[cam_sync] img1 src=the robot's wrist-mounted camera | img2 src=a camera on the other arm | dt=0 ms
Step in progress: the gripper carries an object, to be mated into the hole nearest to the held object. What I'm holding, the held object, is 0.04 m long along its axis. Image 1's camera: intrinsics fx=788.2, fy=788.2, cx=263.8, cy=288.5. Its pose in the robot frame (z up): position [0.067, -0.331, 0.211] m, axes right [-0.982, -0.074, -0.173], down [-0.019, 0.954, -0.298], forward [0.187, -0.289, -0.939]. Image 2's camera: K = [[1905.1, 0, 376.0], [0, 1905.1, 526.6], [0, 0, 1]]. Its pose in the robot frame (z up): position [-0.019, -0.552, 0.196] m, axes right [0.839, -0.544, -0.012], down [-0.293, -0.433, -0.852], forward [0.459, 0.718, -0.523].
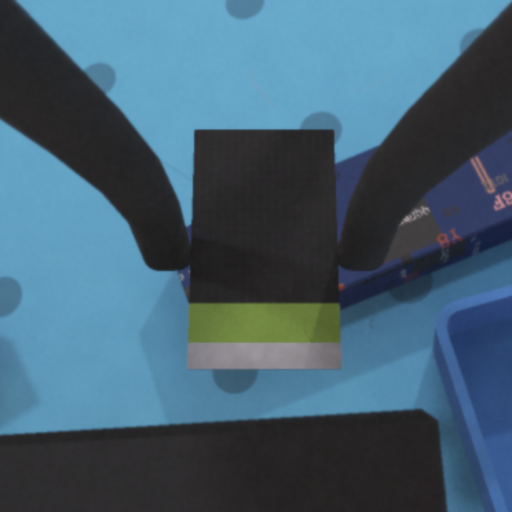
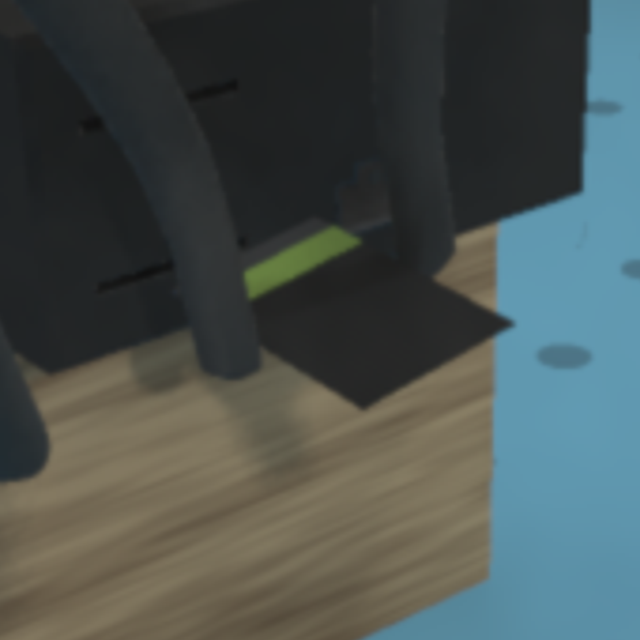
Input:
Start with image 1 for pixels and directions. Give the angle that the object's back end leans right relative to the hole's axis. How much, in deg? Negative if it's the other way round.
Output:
2
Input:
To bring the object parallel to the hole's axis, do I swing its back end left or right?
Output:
left
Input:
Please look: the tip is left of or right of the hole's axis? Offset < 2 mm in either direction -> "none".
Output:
left
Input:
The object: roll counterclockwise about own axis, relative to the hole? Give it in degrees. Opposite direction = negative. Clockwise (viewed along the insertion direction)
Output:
10
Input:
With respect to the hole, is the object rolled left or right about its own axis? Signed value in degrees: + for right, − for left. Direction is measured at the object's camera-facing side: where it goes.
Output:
10
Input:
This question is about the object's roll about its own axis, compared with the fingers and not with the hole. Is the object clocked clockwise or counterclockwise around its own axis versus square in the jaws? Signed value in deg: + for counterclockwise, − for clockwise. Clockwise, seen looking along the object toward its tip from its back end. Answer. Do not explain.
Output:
0
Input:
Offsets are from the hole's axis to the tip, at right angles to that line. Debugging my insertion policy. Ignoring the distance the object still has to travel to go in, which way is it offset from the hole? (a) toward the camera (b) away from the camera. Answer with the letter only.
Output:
a
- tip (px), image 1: (264, 369)
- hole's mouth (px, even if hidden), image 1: (296, 450)
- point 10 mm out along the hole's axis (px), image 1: (293, 383)
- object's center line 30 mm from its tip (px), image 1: (264, 183)
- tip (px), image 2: (245, 253)
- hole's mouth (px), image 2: (173, 265)
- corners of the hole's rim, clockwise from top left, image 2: (96, 285), (245, 238), (246, 247), (97, 295)
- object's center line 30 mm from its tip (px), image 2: (389, 336)
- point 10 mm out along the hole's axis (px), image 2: (217, 290)
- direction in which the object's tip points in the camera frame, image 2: [-0.61, -0.42, 0.68]
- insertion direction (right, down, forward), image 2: [-0.63, -0.40, 0.66]
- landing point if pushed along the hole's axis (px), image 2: (193, 227)
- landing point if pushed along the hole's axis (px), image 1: (267, 448)
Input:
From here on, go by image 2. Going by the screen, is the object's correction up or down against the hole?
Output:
The correction is down on the screen.
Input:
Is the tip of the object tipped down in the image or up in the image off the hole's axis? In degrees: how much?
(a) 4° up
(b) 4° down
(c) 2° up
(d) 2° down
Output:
c
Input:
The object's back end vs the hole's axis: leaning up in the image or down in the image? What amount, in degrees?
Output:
down, 2°
